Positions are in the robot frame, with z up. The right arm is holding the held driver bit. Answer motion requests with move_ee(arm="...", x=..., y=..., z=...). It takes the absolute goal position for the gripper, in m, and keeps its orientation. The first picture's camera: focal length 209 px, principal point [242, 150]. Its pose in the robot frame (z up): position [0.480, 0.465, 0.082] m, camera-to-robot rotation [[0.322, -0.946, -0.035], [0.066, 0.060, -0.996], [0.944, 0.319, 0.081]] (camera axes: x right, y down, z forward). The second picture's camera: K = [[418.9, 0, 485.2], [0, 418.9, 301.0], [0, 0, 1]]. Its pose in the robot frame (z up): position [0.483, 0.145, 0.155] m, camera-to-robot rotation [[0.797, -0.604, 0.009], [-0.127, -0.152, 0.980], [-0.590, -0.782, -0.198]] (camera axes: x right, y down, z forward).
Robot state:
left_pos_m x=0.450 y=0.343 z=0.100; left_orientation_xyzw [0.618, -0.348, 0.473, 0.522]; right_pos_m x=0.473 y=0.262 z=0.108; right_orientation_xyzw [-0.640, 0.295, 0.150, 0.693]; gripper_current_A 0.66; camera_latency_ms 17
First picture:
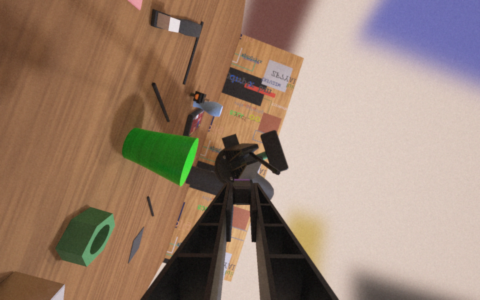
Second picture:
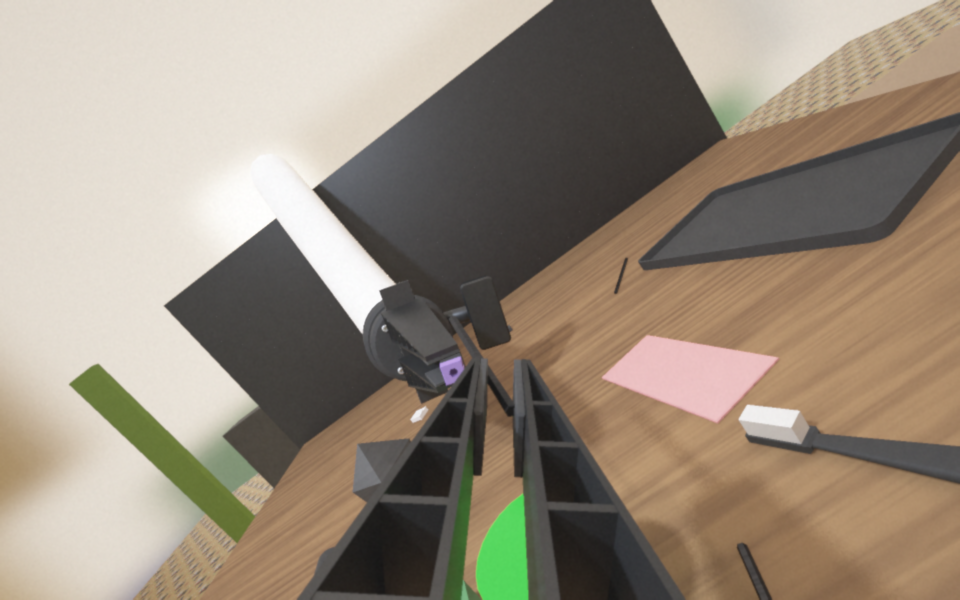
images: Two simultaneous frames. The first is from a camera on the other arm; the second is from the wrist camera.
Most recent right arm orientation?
[-0.640, 0.295, 0.150, 0.693]
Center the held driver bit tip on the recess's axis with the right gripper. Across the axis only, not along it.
move_ee(arm="right", x=0.458, y=0.261, z=0.087)
